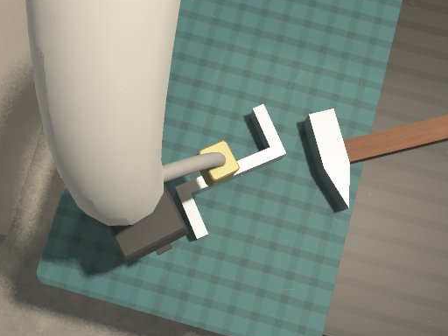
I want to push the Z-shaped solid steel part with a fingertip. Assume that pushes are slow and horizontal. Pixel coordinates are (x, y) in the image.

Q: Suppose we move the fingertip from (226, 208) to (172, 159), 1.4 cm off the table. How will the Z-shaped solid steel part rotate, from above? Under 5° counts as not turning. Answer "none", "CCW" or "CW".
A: CW
